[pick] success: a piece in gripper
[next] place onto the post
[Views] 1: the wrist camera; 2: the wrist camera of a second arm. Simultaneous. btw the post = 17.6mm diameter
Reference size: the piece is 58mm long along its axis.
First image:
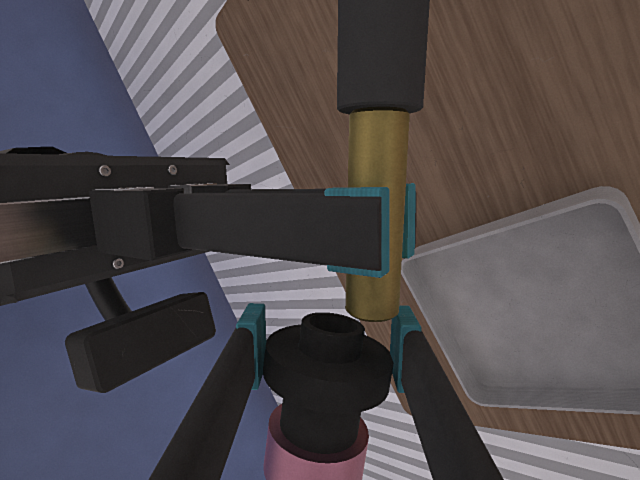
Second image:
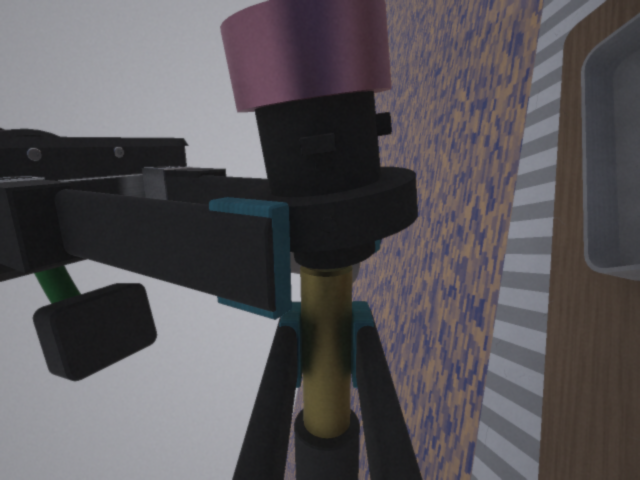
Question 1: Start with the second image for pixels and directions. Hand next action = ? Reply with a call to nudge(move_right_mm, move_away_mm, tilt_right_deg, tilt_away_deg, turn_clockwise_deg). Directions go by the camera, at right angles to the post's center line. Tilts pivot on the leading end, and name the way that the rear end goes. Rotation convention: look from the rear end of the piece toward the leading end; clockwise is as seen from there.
nudge(-2.6, 15.8, 8, 4, 0)
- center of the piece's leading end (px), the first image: (333, 323)
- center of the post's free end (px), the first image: (371, 312)
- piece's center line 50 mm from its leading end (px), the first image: (315, 447)
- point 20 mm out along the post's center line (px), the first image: (369, 366)
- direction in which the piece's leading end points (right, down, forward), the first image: [0.13, -0.98, -0.13]
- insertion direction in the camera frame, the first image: [0.00, -0.98, -0.21]
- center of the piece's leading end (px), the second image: (334, 252)
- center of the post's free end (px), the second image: (326, 264)
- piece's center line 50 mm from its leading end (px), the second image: (308, 59)
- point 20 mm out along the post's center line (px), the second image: (326, 204)
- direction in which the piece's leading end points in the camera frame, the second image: [0.14, 0.94, 0.32]
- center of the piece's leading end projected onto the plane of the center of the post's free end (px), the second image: (334, 281)
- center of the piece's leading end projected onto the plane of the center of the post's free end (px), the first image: (333, 300)
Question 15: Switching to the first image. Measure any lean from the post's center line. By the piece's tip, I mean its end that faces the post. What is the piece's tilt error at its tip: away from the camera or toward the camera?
The tip is off by 5° away from the camera.
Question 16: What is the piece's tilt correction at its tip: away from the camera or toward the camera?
The tip needs 5° toward the camera.
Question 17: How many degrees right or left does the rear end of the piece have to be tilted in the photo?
7° right.
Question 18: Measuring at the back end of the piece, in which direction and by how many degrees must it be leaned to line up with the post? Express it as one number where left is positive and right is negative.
-7°
